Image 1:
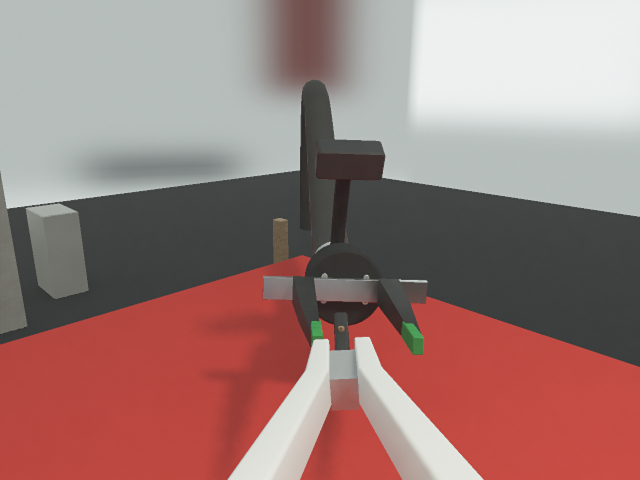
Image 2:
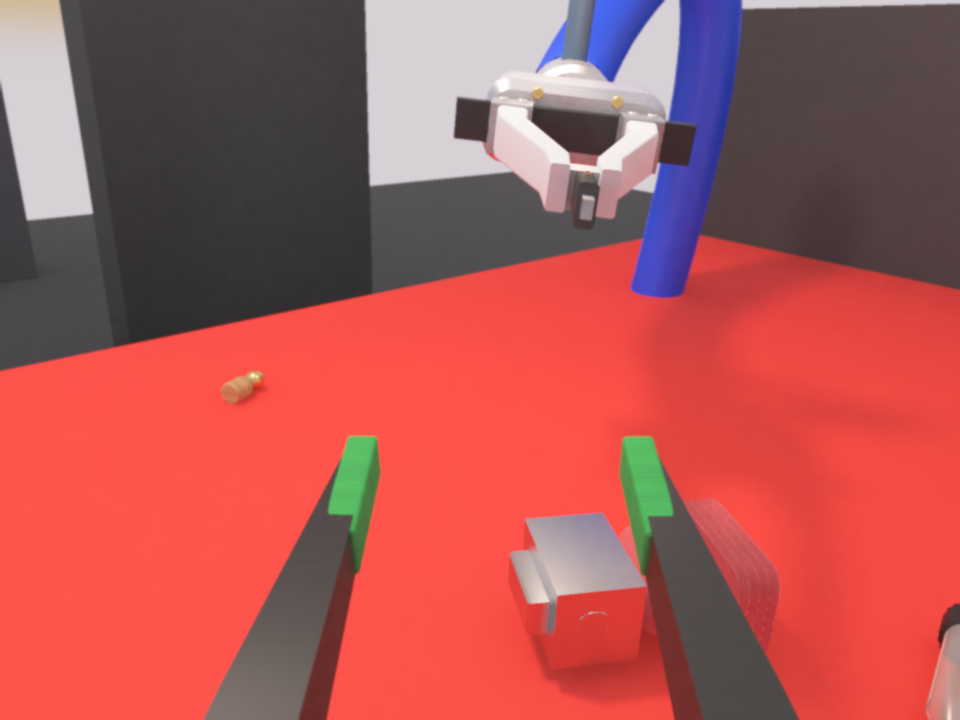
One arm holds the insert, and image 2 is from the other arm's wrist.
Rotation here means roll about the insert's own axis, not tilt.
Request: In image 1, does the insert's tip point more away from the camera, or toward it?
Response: away

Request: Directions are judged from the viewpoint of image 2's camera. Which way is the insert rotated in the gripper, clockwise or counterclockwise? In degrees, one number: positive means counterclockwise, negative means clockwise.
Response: 0

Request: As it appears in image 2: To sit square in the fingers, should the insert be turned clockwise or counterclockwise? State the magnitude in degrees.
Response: 0°
